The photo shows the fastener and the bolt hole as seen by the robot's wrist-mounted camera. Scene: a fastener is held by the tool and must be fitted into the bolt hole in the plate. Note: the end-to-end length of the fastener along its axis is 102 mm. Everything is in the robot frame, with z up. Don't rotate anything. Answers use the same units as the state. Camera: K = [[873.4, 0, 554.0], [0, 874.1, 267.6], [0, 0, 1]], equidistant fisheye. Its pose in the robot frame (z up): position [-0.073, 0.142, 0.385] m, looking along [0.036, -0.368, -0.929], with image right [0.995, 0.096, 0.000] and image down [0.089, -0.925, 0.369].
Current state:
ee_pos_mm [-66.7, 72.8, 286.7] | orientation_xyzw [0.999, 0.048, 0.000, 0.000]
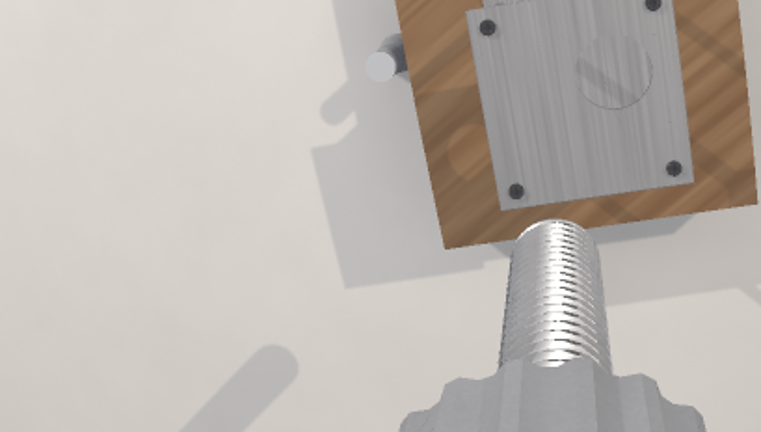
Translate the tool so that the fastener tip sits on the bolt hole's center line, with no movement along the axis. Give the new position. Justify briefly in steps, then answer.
Now at [-66.7, 72.8, 286.7]
Move by [13.3, 32.8, 0.0]
x: -66.7 + 13.3 = -53.4
y: 72.8 + 32.8 = 105.6
z: 286.7 + 0.0 = 286.7
So: [-53.4, 105.6, 286.7]

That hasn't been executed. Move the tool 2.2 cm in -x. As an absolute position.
[-88.7, 72.8, 286.7]
